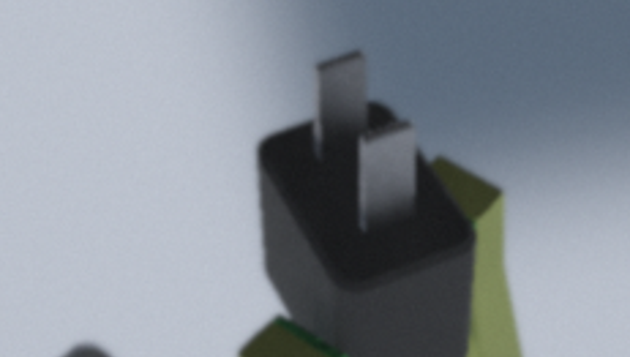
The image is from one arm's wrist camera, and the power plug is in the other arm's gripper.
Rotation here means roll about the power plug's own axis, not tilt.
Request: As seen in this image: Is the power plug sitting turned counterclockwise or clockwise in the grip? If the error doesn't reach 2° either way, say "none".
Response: Clockwise
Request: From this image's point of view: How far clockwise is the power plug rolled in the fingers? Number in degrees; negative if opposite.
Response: 26
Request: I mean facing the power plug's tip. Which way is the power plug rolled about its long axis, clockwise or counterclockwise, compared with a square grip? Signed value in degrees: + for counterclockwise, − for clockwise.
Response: -26
